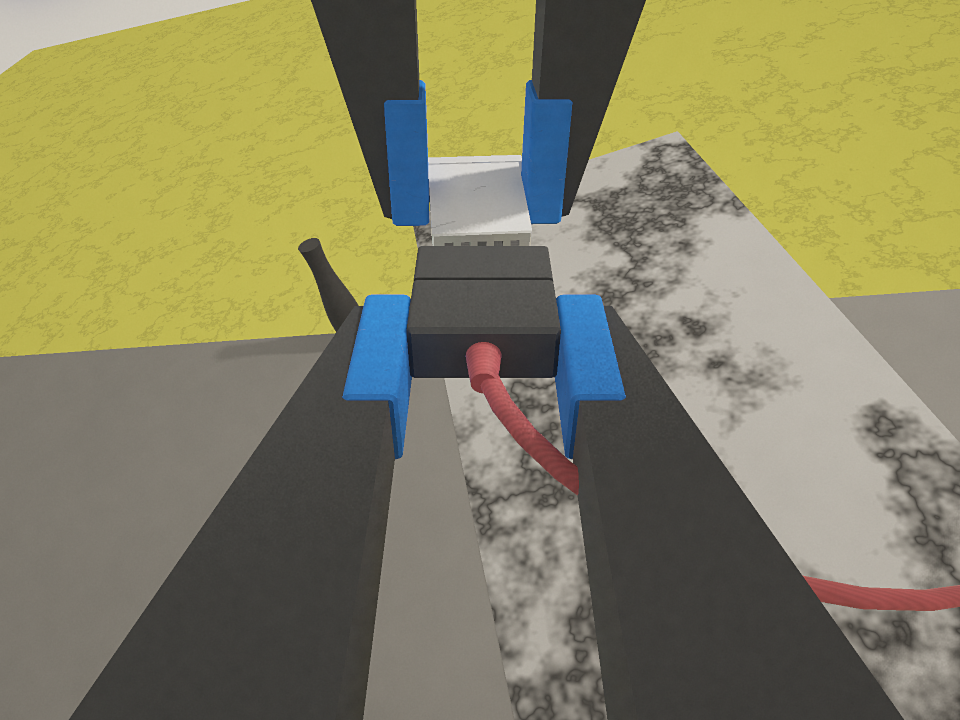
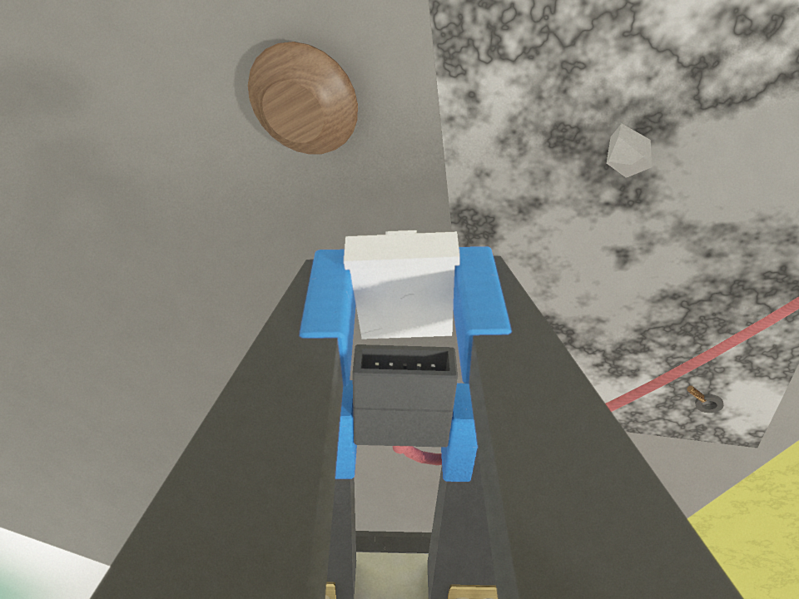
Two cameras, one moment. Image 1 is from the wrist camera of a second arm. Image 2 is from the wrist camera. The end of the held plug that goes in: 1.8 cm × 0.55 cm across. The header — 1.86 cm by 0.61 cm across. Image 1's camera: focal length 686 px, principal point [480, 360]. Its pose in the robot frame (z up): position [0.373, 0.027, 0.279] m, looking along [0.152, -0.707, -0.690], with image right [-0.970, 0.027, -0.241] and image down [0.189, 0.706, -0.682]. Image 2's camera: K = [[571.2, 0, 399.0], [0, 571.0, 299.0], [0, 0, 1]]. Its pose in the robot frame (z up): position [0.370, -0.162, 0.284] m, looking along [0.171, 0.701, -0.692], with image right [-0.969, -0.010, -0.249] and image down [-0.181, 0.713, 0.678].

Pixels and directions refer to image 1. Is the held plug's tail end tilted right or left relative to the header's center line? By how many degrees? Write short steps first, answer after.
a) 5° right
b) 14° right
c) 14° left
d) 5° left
Leading end at [482, 245]
20 mm back along its center line: [473, 178]
If it were straight, that would be at [481, 196]
The difference has a component of 8.1 px left
At about 4.94 px/mm, that's 8.1 / 4.94 = 1.6 mm
Its tail end leans asin(1.6 / 20) = 5° that way, so its leading end points right
Final answer: d
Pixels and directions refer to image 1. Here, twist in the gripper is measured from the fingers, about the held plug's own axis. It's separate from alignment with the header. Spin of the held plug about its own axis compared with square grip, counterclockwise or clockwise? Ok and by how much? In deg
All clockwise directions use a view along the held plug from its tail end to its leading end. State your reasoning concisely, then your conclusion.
Across its leading end, its midline runs from [432, 246] to [531, 243]
Square in the fingers, that would run from [432, 246] to [531, 243]
So it's rolled about 0°
Final answer: 0°
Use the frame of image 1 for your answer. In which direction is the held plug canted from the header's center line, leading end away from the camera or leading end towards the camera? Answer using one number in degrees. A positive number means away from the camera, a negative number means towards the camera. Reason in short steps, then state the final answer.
Leading end at [482, 245]
20 mm back along its center line: [473, 178]
If it were straight, that would be at [481, 196]
The difference has a component of 19.2 px towards the camera
At about 4.63 px/mm, that's 19.2 / 4.63 = 4.1 mm
Its tail end leans asin(4.1 / 20) = 12° that way, so its leading end points away from the camera
Final answer: 12
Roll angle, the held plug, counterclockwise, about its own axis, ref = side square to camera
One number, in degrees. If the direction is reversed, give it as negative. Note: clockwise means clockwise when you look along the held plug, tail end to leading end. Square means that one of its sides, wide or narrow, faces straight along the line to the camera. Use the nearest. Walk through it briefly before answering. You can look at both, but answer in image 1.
Across its leading end, its midline runs from [432, 246] to [531, 243]
Square to the camera, that would run from [433, 251] to [531, 238]
So it's rolled about 7° counterclockwise
Final answer: 7
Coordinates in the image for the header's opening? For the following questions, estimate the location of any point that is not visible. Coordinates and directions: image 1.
[483, 269]
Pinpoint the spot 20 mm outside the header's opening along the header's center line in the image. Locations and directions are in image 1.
[482, 215]
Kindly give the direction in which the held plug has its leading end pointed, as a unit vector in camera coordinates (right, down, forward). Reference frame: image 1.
[0.08, 0.77, -0.63]
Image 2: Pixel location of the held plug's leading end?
[406, 327]
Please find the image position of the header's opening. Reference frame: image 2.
[405, 359]
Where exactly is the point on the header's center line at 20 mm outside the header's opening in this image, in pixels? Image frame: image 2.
[409, 284]
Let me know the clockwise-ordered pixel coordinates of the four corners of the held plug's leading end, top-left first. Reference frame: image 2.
[362, 318], [450, 314], [451, 336], [361, 339]
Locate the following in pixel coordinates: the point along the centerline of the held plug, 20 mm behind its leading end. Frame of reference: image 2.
[402, 259]
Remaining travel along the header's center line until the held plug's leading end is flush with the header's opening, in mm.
8.9 mm
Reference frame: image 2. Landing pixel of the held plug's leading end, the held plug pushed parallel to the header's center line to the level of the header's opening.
[404, 358]
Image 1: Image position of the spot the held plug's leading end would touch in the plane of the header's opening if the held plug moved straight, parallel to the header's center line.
[482, 270]
